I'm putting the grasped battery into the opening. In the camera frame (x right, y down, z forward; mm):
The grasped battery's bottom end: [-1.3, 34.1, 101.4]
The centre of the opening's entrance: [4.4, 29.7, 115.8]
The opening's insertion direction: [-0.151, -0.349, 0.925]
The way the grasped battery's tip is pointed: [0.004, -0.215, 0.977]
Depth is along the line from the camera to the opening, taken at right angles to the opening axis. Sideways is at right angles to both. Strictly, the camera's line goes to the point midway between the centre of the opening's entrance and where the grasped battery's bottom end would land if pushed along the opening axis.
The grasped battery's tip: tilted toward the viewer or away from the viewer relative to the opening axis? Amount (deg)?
away, 10 degrees

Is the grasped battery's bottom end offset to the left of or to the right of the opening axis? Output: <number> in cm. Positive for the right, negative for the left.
-0.75

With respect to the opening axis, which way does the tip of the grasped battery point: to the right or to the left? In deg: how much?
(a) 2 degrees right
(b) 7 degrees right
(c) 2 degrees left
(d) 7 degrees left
b

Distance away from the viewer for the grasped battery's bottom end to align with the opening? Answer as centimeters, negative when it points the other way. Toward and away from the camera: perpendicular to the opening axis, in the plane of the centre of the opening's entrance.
+0.26
